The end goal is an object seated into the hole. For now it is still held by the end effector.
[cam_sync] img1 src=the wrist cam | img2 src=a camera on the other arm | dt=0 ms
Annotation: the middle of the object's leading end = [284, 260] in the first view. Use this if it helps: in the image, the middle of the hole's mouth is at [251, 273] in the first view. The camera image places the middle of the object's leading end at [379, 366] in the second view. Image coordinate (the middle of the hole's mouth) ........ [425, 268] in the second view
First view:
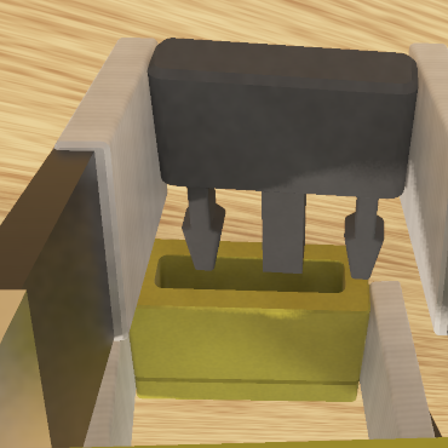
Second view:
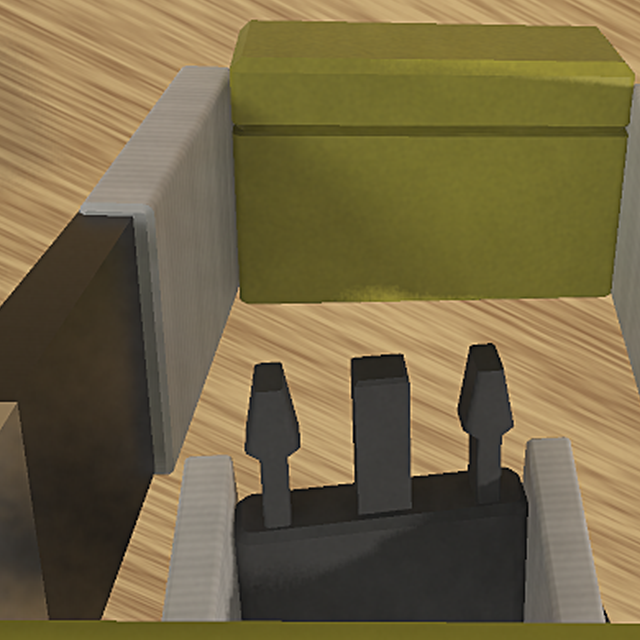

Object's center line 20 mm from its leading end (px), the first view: [284, 169]
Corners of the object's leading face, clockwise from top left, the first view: [200, 241], [370, 251], [370, 279], [194, 269]
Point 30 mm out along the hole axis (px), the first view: [253, 140]
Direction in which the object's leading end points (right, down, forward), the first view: [-0.07, 0.75, 0.65]
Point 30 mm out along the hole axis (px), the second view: [419, 475]
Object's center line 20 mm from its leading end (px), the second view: [382, 507]
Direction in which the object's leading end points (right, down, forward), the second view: [0.02, -0.92, -0.39]
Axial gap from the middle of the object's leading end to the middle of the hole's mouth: 10 mm
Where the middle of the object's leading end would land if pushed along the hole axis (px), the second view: [380, 292]
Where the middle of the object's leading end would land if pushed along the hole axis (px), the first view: [282, 299]

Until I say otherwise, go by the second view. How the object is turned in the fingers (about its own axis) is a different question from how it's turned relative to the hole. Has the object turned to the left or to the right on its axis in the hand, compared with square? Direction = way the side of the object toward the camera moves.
Right

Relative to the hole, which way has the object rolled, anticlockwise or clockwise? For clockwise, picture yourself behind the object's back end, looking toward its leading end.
Clockwise

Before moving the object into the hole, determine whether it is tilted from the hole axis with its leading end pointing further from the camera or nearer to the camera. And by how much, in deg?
1° further

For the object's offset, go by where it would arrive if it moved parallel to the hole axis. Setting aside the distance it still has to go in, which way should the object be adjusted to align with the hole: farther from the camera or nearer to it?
Farther

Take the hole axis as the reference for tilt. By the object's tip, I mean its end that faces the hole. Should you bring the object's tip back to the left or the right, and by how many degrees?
The right, 2°

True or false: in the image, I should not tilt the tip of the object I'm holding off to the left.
True

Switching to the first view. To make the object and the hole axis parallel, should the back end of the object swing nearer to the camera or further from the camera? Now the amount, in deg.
1° further
